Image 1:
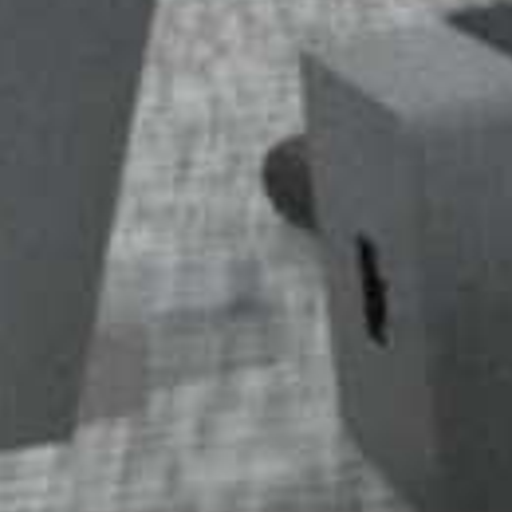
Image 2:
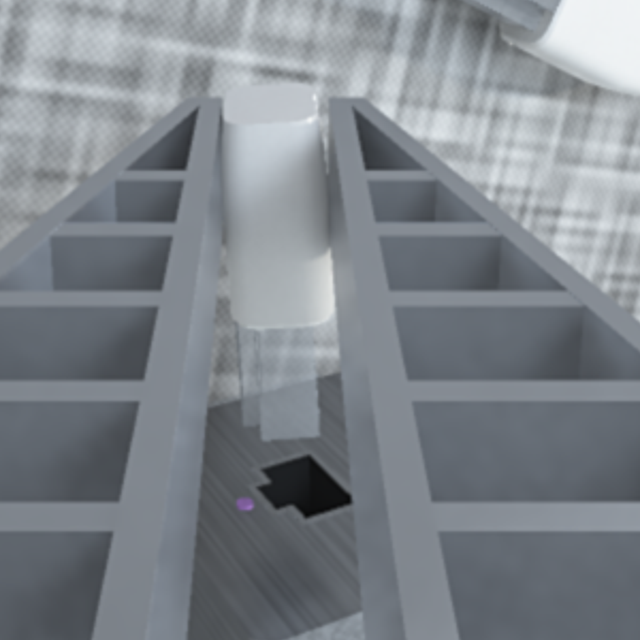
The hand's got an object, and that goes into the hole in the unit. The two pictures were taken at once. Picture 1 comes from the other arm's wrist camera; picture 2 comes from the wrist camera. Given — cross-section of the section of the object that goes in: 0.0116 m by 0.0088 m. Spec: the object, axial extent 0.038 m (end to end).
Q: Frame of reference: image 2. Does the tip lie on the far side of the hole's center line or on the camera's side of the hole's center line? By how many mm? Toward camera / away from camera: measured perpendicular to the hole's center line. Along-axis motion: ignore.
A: camera's side, 2.9 mm

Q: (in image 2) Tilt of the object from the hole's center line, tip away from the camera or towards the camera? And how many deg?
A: away, 1.3 degrees

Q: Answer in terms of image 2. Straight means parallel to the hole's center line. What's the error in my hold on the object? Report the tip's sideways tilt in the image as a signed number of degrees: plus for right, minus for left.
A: 2.3°

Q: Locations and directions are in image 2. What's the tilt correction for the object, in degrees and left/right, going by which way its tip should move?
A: 2.3° left

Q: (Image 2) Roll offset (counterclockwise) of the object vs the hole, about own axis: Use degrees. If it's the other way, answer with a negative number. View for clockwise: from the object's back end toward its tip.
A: -27.3

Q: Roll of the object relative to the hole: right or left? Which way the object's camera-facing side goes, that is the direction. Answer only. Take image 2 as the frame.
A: left
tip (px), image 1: [273, 303]
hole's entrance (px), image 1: [371, 290]
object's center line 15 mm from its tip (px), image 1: [136, 332]
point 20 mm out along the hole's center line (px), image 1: [191, 325]
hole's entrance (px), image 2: [307, 485]
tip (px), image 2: [290, 412]
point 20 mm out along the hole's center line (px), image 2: [305, 335]
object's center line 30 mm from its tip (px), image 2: [274, 174]
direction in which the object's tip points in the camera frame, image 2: [0.06, 0.96, 0.27]
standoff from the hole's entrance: 11.6 mm
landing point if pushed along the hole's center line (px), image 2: [291, 499]
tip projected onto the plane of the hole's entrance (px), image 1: [378, 283]
